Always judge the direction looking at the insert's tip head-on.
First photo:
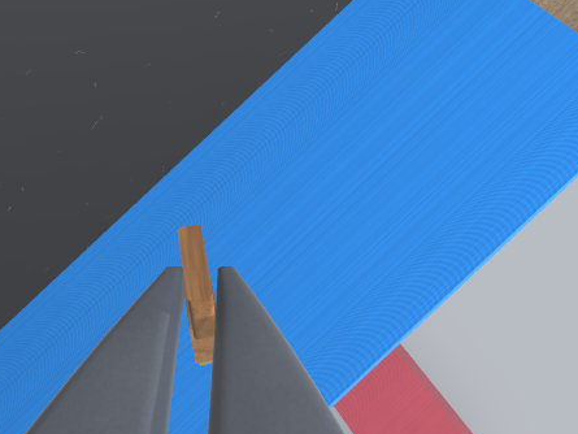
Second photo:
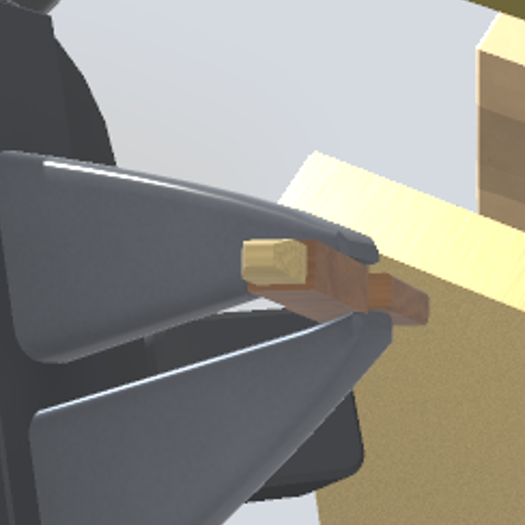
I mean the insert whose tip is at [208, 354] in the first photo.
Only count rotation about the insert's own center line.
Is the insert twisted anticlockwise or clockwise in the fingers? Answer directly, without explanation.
Clockwise

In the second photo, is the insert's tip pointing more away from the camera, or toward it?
Toward

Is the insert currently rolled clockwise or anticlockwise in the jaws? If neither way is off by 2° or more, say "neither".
Clockwise
